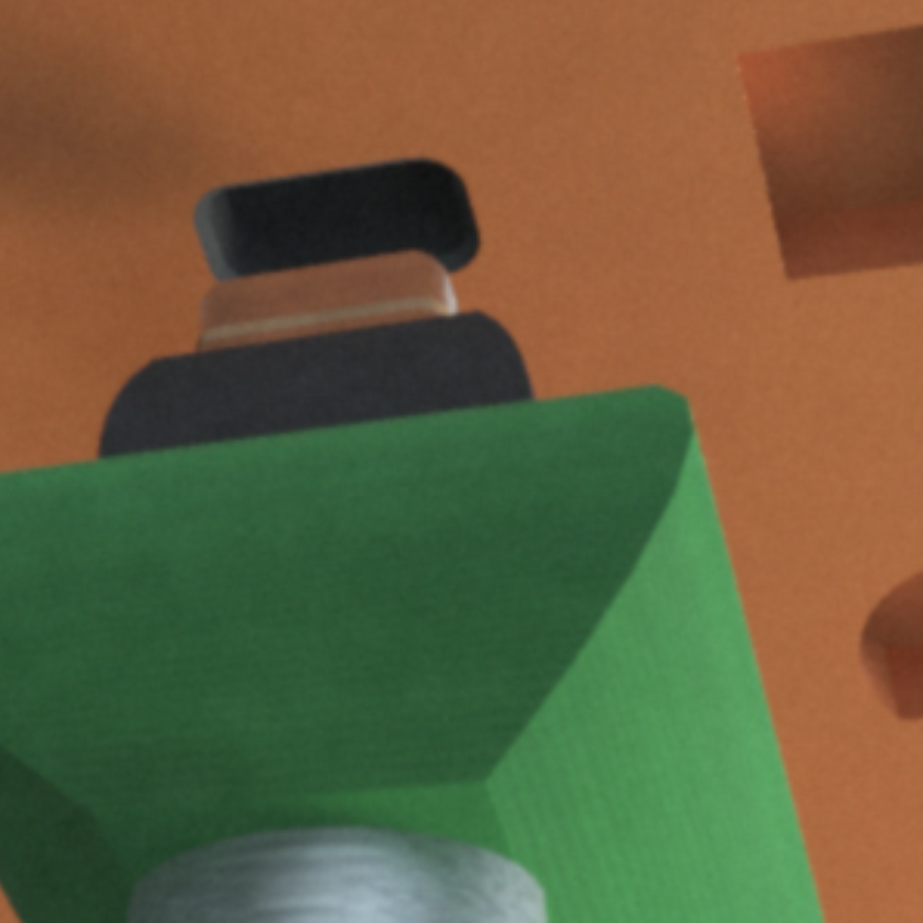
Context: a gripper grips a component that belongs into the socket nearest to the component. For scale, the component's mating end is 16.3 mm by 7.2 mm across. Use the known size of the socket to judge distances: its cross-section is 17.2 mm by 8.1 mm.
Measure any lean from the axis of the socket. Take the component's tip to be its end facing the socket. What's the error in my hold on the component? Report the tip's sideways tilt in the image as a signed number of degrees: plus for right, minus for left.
-4°

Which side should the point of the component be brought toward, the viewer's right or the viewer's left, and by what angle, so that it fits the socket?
The viewer's right, 4°

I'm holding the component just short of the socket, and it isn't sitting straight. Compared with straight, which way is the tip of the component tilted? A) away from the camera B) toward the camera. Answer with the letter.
B
